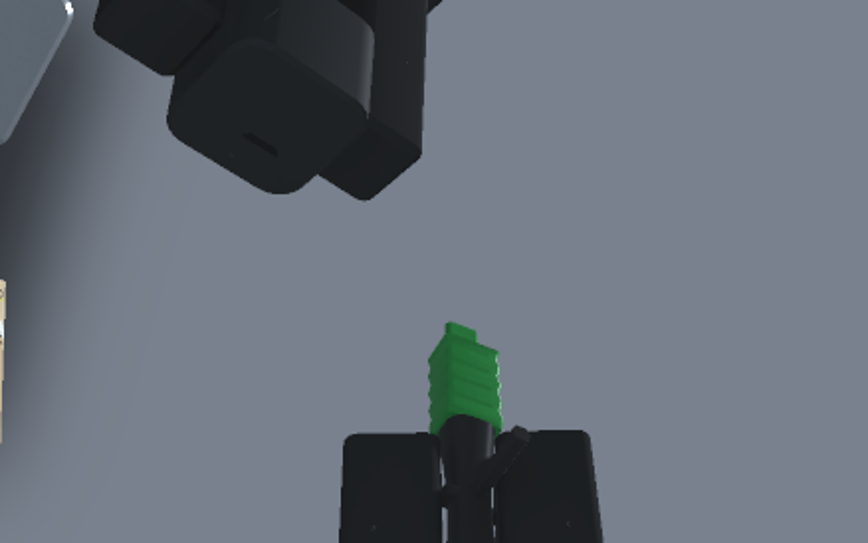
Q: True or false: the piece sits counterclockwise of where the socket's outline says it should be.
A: True.
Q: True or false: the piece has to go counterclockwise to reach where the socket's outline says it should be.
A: False.
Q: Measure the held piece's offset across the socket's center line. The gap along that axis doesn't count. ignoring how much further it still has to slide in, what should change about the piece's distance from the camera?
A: make it closer
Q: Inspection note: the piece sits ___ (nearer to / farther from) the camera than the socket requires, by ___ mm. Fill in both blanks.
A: Farther from, 18.0 mm
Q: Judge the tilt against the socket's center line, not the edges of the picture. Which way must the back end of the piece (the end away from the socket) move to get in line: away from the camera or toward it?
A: Away from the camera
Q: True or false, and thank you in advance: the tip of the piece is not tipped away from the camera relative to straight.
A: False
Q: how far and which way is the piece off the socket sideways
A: 27.3 mm right
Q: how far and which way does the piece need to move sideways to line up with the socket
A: 27.3 mm left
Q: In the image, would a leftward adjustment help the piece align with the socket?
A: Yes
